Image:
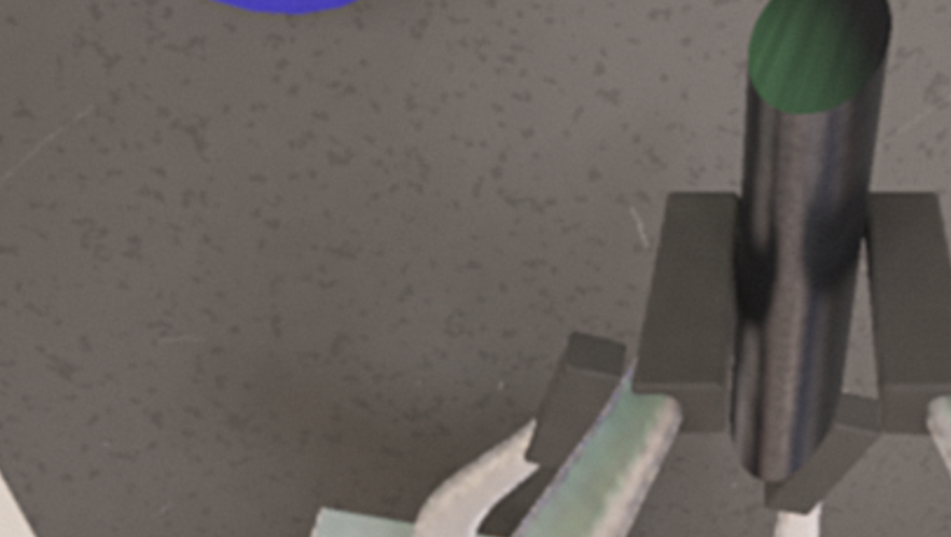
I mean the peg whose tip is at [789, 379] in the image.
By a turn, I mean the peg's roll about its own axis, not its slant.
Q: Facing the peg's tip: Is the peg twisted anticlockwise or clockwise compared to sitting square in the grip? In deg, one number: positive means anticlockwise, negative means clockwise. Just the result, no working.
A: 11
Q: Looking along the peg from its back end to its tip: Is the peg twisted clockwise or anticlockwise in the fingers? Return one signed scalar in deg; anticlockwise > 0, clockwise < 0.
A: -11
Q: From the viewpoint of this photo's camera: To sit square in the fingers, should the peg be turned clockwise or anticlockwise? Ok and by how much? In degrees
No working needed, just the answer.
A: Anticlockwise, 11 degrees
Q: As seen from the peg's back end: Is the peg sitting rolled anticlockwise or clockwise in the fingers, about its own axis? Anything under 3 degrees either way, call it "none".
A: Clockwise
